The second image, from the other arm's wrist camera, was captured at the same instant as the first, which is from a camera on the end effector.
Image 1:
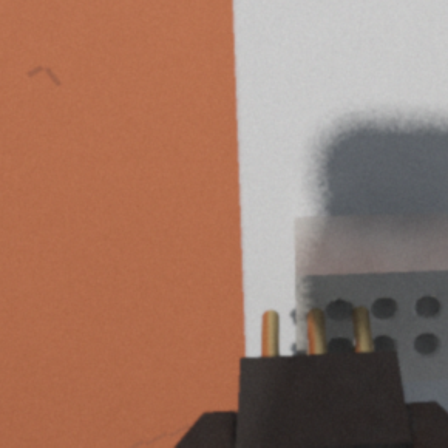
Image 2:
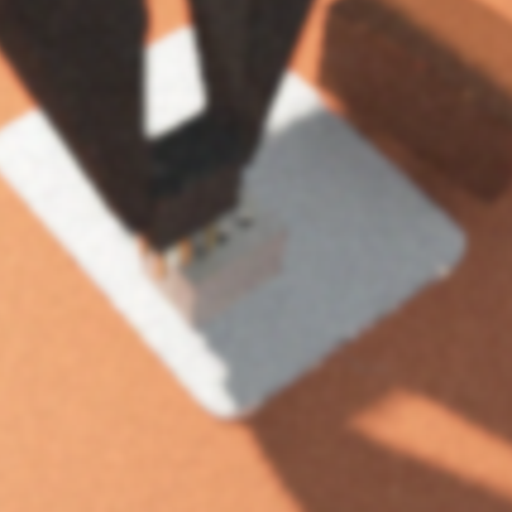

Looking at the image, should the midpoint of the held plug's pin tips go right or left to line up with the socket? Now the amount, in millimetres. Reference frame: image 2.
right, 6 mm
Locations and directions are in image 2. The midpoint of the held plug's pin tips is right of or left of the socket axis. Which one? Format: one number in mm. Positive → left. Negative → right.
6
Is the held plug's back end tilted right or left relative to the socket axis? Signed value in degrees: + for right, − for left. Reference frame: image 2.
1.6
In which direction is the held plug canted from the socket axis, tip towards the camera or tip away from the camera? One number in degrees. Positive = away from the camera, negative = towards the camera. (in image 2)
1.2
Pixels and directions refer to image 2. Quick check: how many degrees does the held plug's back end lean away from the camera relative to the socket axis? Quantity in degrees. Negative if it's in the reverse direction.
-1.2
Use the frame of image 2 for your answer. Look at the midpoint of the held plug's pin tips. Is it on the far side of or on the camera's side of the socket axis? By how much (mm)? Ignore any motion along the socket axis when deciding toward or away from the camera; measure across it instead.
camera's side, 5 mm
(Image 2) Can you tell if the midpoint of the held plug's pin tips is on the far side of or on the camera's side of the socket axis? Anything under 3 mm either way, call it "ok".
camera's side
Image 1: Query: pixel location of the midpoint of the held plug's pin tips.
(315,333)
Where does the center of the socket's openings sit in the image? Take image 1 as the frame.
(383,328)
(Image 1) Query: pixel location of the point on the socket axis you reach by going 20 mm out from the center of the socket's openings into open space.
(399,442)
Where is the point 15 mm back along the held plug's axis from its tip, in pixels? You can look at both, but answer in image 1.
(320,420)
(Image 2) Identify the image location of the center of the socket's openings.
(212,227)
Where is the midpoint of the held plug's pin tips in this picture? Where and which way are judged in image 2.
(176,249)
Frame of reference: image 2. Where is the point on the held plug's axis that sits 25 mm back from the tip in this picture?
(180,155)
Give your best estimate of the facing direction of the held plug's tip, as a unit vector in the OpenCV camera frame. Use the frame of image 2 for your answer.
[0.00, 0.51, 0.86]
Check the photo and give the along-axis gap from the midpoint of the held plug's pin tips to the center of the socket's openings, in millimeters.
0 mm
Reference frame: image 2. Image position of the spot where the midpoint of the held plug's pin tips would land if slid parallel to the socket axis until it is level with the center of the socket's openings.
(176,250)
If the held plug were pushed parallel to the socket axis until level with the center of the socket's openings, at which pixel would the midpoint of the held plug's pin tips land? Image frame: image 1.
(315,332)
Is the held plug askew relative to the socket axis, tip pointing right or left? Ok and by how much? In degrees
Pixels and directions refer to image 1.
left, 0.3°
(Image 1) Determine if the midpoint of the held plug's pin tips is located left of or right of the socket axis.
left
